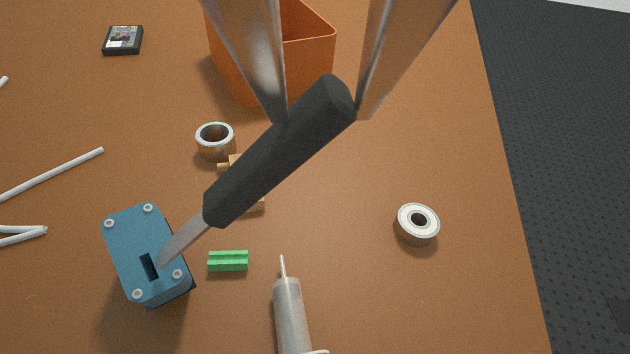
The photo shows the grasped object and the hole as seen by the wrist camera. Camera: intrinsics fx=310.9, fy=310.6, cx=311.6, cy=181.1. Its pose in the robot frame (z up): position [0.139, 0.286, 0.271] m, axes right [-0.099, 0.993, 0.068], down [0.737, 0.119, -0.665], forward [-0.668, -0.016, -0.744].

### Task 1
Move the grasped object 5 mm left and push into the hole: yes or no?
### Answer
No. Swing the grasped object's rear end 30° left and 15° down in the image, pivoting on its tip. Roll it 28° counterclockwise, as seen from its rear end. Then make that move, and guide it straight in.
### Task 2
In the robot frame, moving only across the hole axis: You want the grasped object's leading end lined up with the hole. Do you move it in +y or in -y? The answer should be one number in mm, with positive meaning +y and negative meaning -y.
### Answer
-5
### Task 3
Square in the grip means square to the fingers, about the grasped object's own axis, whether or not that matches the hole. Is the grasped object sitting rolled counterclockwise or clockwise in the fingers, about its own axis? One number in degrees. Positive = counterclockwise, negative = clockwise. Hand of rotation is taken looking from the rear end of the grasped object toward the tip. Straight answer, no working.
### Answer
+9
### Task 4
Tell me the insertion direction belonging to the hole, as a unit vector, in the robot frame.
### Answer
[-0.25, -0.21, -0.94]
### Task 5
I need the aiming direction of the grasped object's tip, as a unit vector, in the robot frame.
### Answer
[0.12, -0.63, -0.77]
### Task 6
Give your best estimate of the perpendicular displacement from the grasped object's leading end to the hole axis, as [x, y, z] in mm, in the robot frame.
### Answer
[1.7, -5.1, 0.7]
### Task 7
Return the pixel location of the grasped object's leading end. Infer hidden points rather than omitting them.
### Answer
(156,263)
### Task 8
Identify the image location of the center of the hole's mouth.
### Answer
(148,267)
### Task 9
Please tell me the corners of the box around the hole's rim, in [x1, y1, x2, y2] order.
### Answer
[138, 252, 159, 282]
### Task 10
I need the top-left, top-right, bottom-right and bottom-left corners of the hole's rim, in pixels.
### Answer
(138,256), (148,252), (159,277), (149,282)
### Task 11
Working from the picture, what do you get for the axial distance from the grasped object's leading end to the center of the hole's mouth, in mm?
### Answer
9 mm
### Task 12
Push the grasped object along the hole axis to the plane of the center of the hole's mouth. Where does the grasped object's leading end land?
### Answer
(158,266)
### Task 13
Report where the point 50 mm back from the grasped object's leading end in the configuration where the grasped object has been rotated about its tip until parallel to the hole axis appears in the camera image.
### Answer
(134,242)
